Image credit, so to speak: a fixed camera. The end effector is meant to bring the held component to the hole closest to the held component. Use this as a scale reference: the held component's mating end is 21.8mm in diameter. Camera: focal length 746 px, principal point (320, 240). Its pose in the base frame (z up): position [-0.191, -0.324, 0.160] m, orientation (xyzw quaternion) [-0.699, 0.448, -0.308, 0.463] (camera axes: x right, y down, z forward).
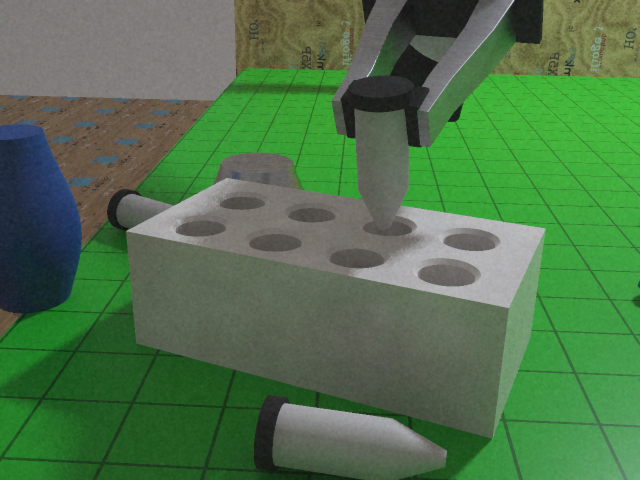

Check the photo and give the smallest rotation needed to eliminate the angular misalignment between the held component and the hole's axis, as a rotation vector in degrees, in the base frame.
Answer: [1, 9, 0]
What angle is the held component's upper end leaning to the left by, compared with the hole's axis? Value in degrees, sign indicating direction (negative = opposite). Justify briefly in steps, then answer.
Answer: Leading end at (384, 227)
50 mm back along its center line: (381, 120)
If it were straight, that would be at (389, 115)
The difference has a component of 7.6 px to the left
At about 2.44 px/mm, that's 7.6 / 2.44 = 3.1 mm
Its upper end leans asin(3.1 / 50) = 4° that way, so its leading end points to the right
Answer: +4
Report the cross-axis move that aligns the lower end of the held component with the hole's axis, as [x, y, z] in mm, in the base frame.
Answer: [9.8, 1.7, 0.0]
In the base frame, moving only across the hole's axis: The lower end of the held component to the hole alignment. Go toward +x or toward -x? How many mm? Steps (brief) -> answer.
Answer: Move to the right ≈ 1.5 mm, along [0.31, -0.95, 0.00]
Move away from the viewer ≈ 9.8 mm, along [0.95, 0.31, 0.00]
x: 1.5 × 0.31 + 9.8 × 0.95 = 9.8 mm
Answer: +x, 9.8 mm
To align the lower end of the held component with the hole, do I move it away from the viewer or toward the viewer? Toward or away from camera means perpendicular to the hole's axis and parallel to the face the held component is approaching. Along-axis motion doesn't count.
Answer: away
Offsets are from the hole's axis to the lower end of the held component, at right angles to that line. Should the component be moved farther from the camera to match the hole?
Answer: Yes
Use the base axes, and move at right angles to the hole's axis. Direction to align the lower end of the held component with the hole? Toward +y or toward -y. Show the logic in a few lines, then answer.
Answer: Move to the right ≈ 1.5 mm, along [0.31, -0.95, 0.00]
Move away from the viewer ≈ 9.8 mm, along [0.95, 0.31, 0.00]
y: 1.5 × -0.95 + 9.8 × 0.31 = 1.6 mm
Answer: +y
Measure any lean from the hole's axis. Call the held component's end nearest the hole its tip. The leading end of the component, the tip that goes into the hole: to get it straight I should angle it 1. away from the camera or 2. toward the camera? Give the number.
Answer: 2
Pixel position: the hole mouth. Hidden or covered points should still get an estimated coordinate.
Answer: (387, 225)
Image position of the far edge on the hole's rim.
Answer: (387, 216)
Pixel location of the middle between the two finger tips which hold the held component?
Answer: (380, 123)
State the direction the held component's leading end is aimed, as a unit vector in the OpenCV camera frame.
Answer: [0.06, 0.86, 0.50]
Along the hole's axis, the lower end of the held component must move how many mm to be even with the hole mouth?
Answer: 2.7 mm
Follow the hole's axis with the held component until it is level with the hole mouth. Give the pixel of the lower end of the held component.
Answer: (383, 232)
